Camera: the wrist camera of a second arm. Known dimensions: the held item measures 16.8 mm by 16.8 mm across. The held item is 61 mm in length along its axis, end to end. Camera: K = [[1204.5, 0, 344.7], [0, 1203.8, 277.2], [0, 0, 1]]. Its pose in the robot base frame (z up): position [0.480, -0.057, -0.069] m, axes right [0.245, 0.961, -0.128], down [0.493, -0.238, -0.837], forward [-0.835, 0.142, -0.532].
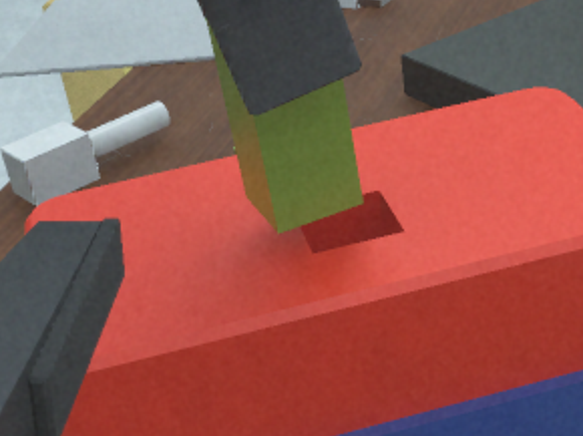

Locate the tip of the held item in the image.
[303, 200]

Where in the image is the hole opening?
[347, 220]

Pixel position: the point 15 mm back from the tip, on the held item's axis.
[289, 127]

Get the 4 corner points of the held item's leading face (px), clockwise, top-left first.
[246, 197], [327, 169], [363, 203], [278, 234]

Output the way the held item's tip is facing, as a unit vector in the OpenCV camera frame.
[0.15, 0.83, 0.53]

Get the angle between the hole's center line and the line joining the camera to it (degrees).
60 deg

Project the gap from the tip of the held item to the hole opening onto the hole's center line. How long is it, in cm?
0.6 cm

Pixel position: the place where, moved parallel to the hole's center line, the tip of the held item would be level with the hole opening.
[308, 229]

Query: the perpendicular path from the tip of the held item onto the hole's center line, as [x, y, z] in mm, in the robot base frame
[0.3, 7.5, 0.0]

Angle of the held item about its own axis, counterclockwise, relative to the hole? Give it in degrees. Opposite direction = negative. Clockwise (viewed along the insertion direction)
10

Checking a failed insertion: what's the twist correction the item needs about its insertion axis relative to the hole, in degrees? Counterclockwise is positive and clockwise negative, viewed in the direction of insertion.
-10°

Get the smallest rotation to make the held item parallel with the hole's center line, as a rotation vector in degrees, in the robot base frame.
[-1, 0, 0]

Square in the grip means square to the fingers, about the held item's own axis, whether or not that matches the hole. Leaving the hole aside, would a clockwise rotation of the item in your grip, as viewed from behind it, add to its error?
No

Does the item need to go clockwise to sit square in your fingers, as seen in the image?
Yes

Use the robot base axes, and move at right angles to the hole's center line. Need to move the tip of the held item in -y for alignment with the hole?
No

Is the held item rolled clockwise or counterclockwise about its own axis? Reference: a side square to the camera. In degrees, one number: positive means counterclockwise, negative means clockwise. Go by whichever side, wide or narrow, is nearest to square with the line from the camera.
17

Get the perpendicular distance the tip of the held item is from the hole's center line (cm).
0.7 cm
